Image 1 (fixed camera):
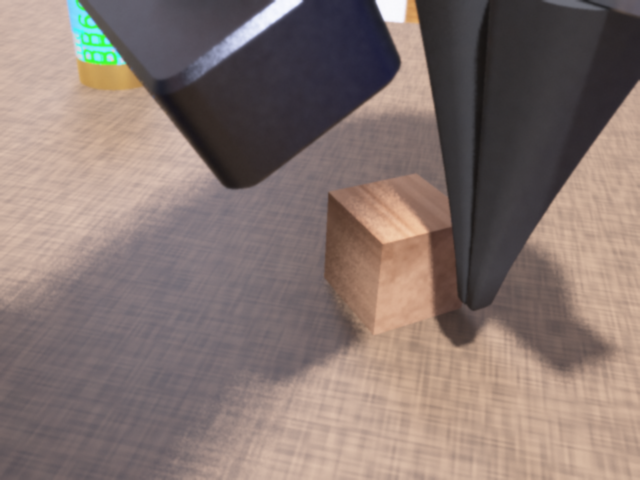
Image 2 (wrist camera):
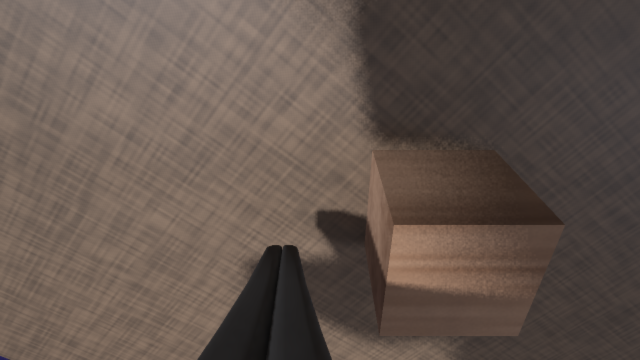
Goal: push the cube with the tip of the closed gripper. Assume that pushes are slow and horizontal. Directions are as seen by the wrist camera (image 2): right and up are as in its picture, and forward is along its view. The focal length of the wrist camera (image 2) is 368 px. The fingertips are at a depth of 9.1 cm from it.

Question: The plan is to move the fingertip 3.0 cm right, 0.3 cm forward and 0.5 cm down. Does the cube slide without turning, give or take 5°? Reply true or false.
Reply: false

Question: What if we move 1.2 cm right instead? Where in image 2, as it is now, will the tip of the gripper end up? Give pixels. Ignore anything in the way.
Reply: (333, 253)
